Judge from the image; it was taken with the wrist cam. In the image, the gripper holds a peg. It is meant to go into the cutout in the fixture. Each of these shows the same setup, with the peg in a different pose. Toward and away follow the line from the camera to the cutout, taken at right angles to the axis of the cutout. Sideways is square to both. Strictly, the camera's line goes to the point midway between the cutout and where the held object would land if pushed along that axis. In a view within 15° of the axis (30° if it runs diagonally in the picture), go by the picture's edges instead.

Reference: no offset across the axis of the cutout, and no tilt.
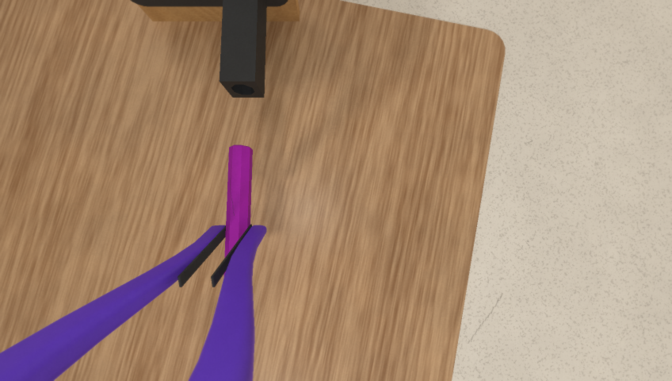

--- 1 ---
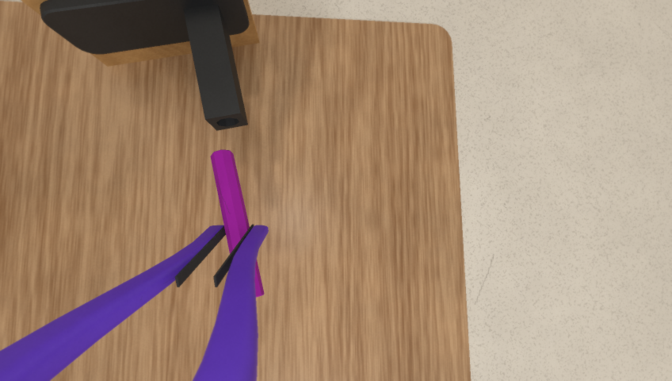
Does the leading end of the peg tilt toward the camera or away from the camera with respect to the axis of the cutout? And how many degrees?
Away, 11 degrees
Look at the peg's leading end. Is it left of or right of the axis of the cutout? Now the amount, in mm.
Left, 6 mm
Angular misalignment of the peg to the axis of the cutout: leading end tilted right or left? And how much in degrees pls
Left, 1 degree

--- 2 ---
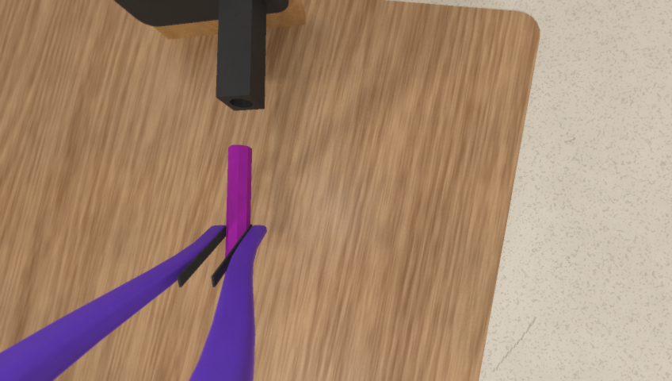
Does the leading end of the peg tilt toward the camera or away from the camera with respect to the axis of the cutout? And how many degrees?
0 degrees
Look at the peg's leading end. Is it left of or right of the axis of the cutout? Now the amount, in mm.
0 mm
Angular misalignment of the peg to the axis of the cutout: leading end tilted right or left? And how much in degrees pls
0 degrees

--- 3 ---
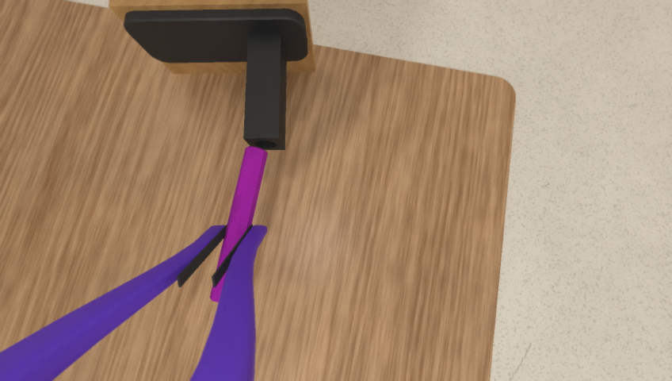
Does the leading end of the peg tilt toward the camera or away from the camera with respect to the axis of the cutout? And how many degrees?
Toward, 5 degrees
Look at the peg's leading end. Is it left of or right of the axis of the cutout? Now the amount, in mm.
Left, 4 mm
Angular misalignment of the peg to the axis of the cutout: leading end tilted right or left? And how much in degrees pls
Right, 10 degrees

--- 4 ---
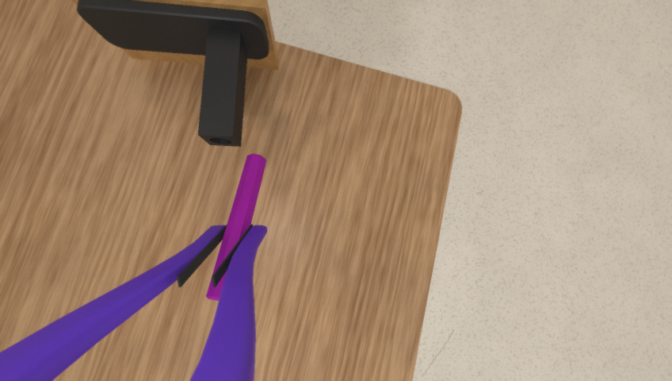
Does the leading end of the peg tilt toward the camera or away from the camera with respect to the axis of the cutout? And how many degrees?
Away, 19 degrees
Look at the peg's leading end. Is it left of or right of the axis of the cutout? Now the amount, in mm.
Right, 18 mm
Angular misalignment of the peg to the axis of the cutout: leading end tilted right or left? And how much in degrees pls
Right, 10 degrees

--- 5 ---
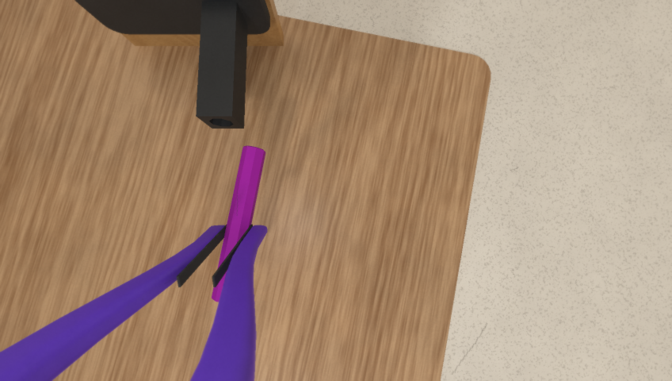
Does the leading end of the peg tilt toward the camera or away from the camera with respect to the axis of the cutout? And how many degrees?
Toward, 4 degrees
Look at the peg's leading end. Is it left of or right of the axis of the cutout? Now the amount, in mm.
Right, 15 mm
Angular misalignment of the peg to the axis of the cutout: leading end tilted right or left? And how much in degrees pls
Right, 9 degrees

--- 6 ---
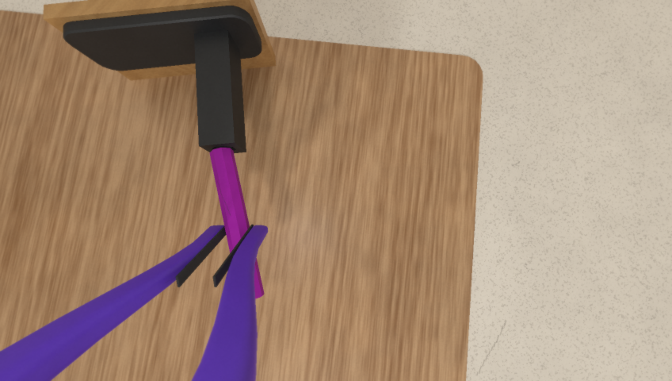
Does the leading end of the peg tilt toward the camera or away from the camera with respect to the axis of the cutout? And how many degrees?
Away, 5 degrees
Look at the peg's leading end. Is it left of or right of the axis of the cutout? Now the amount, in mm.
Left, 1 mm
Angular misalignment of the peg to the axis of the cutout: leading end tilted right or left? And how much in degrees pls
Left, 8 degrees

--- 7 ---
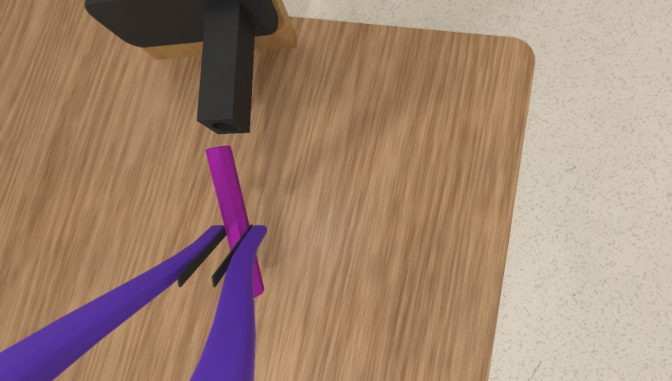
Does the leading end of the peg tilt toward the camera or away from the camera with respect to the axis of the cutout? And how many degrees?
Toward, 12 degrees
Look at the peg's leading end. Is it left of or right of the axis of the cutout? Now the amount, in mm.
Left, 2 mm
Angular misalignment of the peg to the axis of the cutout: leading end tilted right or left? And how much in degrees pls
Left, 16 degrees
